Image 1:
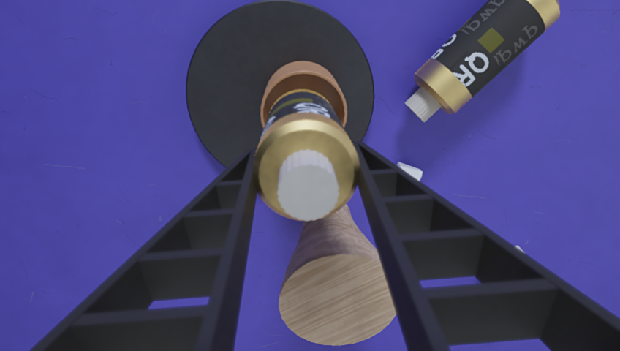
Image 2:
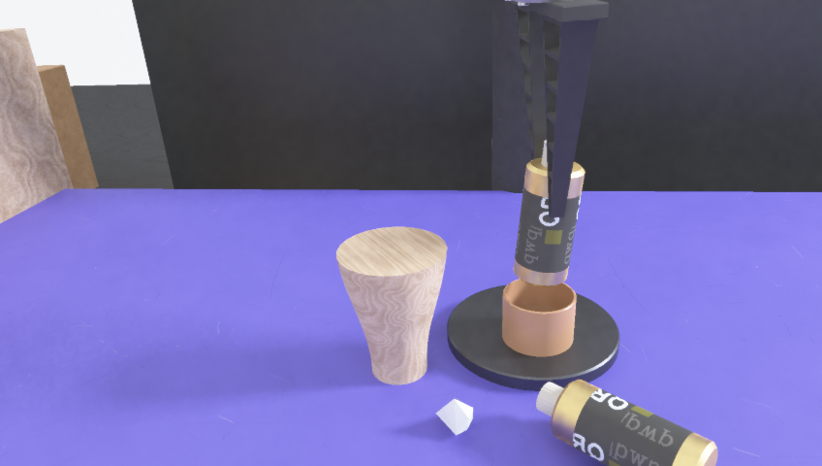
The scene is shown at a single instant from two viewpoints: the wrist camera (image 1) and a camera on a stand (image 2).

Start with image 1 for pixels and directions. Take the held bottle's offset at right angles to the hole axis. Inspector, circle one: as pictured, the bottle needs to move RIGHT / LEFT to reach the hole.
Right
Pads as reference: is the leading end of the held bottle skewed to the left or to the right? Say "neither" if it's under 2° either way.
neither
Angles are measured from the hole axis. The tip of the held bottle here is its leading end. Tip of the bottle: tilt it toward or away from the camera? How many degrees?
Toward, 5°
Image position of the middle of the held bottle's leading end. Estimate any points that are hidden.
(301, 122)
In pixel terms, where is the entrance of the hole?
(304, 115)
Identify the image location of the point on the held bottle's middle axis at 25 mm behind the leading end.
(303, 137)
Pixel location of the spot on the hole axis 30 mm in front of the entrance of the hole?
(306, 136)
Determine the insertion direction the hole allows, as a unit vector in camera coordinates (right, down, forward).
[-0.04, -0.44, 0.90]
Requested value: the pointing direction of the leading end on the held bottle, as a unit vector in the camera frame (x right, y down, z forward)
[-0.04, -0.36, 0.93]
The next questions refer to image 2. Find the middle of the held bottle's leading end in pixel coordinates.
(539, 275)
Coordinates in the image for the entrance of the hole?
(539, 293)
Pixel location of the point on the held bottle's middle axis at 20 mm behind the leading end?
(544, 244)
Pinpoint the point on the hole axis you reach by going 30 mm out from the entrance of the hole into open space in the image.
(541, 247)
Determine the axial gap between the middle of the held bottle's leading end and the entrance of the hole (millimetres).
11.4
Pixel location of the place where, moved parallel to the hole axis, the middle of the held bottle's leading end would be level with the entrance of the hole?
(538, 292)
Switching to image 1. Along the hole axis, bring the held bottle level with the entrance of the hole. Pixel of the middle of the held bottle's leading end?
(301, 115)
